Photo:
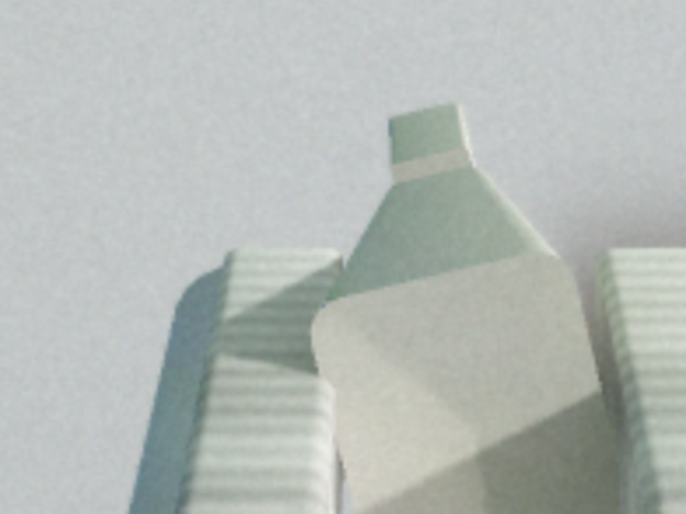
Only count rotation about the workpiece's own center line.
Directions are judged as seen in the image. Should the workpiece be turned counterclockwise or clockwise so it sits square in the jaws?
Clockwise
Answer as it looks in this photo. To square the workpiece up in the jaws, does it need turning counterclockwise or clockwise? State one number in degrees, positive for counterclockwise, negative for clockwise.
-14
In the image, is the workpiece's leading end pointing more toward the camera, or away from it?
Away
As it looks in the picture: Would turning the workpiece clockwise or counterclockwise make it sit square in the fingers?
Clockwise
